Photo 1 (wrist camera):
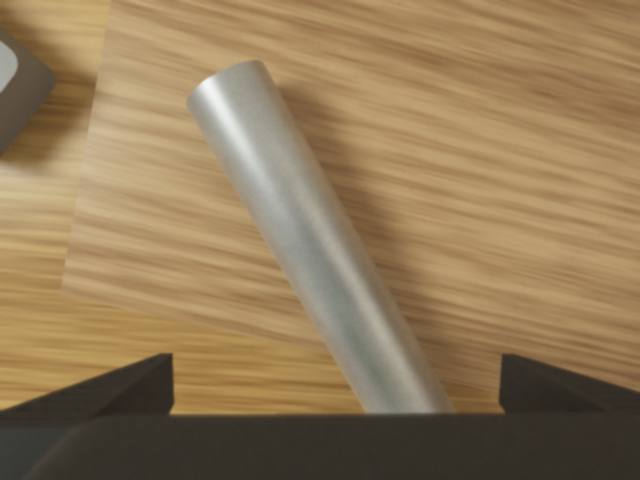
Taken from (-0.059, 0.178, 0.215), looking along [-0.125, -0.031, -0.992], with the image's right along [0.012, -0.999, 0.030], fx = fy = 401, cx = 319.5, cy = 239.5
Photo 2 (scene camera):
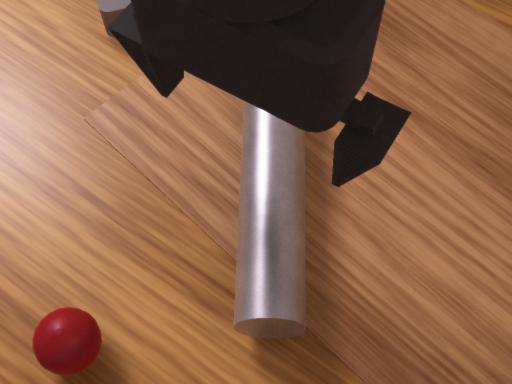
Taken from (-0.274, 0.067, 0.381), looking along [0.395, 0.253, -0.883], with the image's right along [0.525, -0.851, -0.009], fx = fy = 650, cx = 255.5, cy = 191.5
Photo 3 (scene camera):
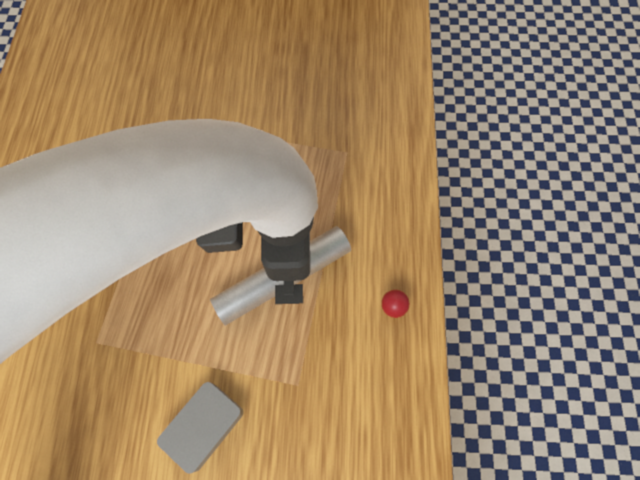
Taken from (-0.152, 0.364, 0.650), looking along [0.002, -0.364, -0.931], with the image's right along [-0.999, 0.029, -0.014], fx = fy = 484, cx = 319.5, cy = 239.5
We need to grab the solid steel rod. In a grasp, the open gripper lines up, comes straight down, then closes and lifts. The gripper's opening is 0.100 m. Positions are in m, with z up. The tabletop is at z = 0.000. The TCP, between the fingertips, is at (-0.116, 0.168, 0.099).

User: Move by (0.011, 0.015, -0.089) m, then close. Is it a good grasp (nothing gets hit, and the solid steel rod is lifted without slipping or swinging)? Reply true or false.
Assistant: false

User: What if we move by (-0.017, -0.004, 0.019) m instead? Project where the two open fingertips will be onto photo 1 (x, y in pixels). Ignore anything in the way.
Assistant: (165, 474) and (543, 471)

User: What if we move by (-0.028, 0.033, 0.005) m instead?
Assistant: (59, 475) and (394, 472)

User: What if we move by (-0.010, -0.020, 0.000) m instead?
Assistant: (240, 408) and (560, 406)

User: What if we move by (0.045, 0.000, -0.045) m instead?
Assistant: (207, 218) and (455, 220)

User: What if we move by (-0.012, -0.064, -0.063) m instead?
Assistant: (358, 340) and (569, 341)

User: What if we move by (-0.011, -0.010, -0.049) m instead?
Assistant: (235, 350) and (467, 350)

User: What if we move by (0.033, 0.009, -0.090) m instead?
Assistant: (212, 235) and (406, 237)

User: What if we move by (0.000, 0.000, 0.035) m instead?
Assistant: (119, 454) and (574, 451)
